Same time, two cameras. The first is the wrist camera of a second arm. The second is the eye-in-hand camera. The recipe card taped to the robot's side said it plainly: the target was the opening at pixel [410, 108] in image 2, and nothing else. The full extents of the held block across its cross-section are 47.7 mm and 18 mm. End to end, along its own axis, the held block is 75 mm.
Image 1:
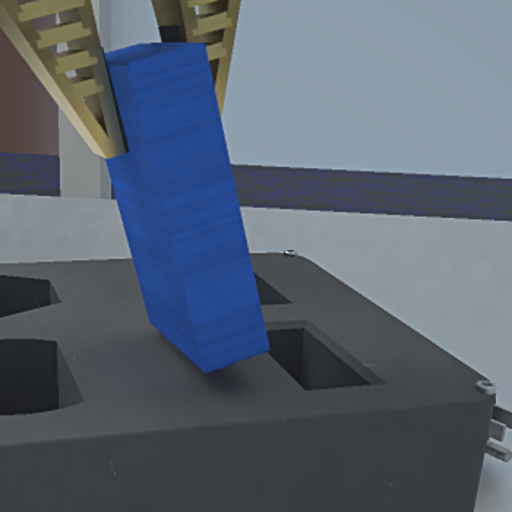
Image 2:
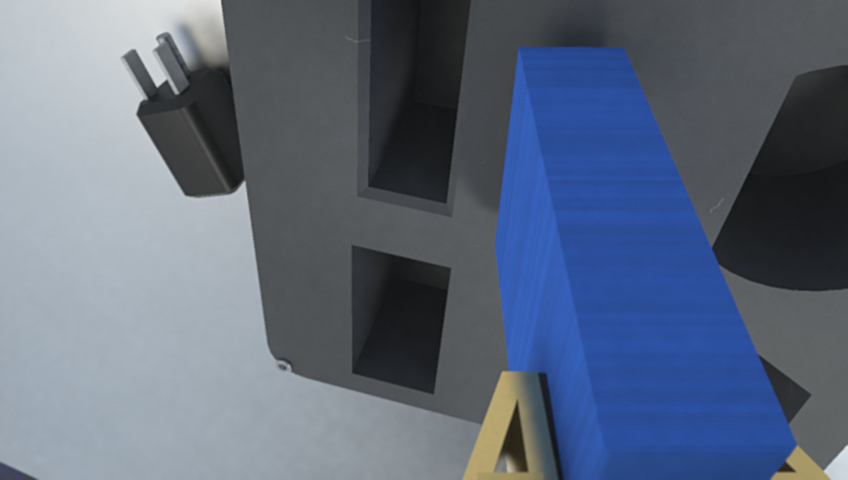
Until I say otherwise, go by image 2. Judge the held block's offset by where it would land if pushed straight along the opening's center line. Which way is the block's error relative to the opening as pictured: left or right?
Right
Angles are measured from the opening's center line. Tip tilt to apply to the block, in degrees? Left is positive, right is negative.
-15.3°
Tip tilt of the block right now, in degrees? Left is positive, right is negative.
+15.3°
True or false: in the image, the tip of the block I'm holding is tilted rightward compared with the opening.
False
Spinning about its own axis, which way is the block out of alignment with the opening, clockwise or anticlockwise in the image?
It's out anticlockwise.
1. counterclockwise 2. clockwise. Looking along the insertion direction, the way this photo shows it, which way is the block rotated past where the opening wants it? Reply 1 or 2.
1
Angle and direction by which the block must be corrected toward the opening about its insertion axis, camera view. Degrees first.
3.1° clockwise
